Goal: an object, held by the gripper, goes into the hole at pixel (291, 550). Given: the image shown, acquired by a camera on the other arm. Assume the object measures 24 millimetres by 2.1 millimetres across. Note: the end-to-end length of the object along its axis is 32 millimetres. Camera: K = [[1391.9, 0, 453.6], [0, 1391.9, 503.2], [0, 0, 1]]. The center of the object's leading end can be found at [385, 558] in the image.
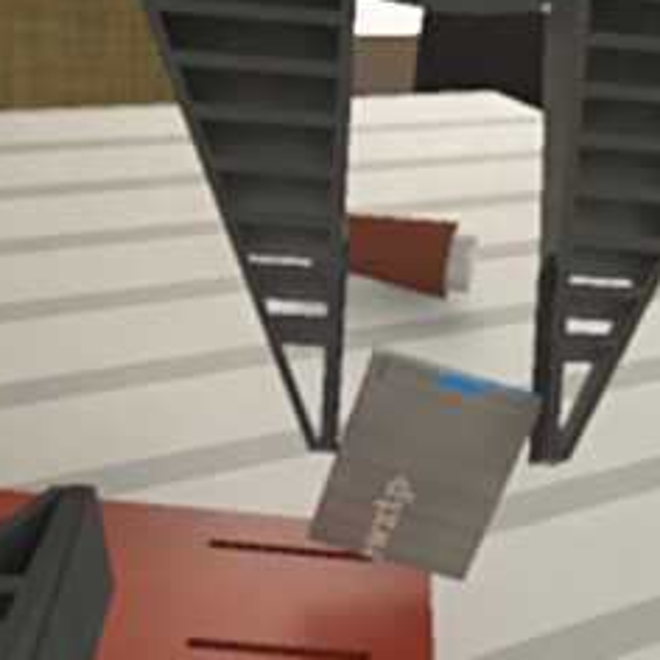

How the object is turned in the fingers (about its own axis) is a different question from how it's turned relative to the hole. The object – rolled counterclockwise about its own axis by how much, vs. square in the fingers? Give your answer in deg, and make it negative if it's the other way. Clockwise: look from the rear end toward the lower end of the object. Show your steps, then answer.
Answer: Across its lower end, its midline runs from [306, 536] to [463, 579]
Square in the fingers, that would run from [306, 536] to [463, 578]
So it's rolled about 1° clockwise
Answer: -1
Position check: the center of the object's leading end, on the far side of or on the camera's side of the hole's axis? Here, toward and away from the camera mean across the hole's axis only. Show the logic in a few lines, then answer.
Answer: Lower end at [385, 558], hole at [291, 550]
Gap along the axis ≈ 3.7 mm
Pushed straight in, it lands at [383, 579]
Its miss has a component of 18.9 px towards the camera
Scale that way ≈ 3.55 px/mm
Offset = 18.9 / 3.55 = 5.3 mm
Answer: camera's side
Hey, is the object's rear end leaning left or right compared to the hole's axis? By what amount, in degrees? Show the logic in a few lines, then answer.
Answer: Lower end at [385, 558]
30 mm back along its center line: [454, 386]
If it were straight, that would be at [409, 370]
The difference has a component of 46.4 px right
At about 7.38 px/mm, that's 46.4 / 7.38 = 6.3 mm
Its rear end leans asin(6.3 / 30) = 12° that way, so its lower end points left
Answer: right, 12°
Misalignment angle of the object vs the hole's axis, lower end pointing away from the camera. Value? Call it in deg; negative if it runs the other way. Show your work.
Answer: If it were straight, the object would be seen about 59° from end-on
It's seen about 56° from end-on
Its rear end leans 59 - 56 = 3° towards the camera, so its lower end points away from the camera
Answer: 3
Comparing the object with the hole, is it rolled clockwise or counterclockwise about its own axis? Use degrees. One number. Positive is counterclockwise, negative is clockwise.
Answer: 0
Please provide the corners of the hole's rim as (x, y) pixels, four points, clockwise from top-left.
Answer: [209, 538], [372, 553], [372, 562], [207, 547]
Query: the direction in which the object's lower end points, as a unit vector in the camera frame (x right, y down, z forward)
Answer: [-0.34, 0.79, 0.51]
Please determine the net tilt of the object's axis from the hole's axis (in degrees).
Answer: 13°
